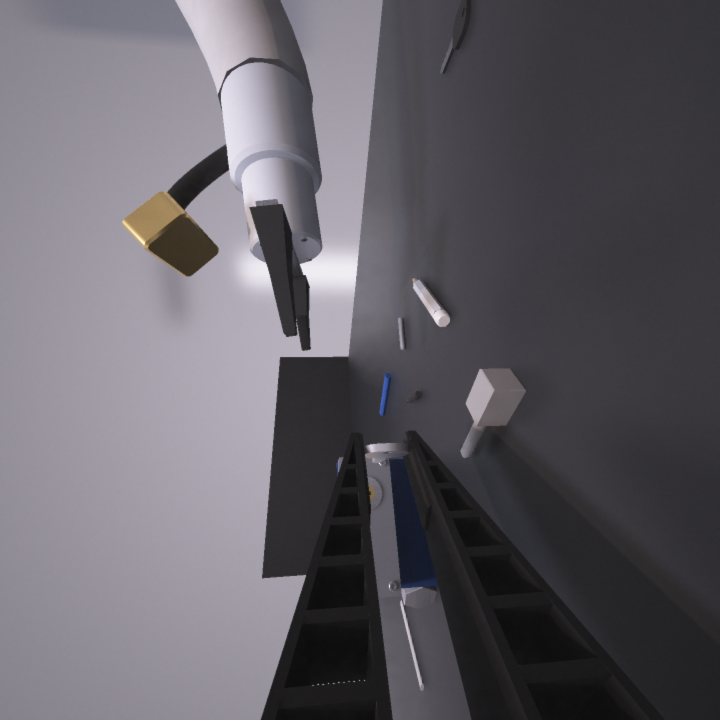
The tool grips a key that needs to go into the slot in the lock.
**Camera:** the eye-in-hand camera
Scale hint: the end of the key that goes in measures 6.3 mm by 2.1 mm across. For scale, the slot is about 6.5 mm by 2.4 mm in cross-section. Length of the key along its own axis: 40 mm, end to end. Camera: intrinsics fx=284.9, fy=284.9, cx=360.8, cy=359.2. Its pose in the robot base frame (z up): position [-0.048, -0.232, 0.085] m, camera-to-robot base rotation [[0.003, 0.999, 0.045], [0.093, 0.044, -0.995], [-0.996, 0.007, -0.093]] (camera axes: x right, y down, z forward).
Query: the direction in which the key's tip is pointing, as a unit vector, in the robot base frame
[0.49, -0.87, -0.02]
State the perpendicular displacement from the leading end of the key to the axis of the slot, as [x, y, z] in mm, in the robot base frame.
[8.9, 5.4, -0.8]
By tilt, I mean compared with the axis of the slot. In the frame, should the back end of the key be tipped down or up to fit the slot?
up
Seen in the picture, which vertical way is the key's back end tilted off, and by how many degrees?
Down, 2°
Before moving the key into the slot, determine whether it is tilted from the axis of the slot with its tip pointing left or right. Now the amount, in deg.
right, 1°
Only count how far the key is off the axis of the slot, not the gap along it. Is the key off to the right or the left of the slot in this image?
The left
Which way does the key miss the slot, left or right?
left
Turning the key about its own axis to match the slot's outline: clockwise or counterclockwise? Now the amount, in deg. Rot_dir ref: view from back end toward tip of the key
Unclear from this view: somewhere between 21° clockwise and 8° counterclockwise. I'd look again from closer, or from another side.
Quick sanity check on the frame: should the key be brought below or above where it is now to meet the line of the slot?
Below
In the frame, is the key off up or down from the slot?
up
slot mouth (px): (366, 493)
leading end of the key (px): (377, 460)
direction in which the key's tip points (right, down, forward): [-0.06, 0.46, 0.89]
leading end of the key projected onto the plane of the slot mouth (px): (364, 478)
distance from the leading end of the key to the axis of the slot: 10.5 mm
